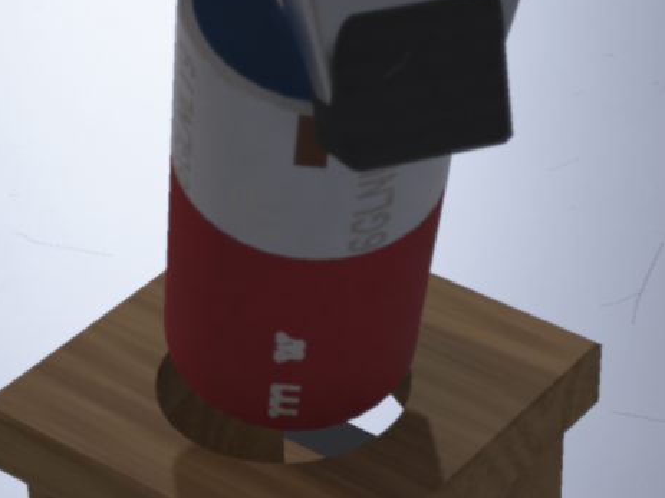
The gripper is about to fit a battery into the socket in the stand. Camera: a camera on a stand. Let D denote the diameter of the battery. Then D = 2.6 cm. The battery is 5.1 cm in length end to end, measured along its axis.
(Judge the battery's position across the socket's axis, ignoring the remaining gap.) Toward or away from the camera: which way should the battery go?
Toward the camera
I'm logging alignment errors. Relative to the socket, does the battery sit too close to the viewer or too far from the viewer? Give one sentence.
It sits too far from the viewer.
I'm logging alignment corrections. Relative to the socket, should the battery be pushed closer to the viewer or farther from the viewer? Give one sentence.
It should be pushed closer to the viewer.
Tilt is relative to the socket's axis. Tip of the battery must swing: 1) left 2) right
2
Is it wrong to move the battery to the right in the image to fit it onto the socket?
Yes
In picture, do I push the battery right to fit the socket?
No
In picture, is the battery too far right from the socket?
Yes
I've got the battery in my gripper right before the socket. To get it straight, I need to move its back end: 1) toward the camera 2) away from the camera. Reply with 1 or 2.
2
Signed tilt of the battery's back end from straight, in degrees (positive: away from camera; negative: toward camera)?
-19°
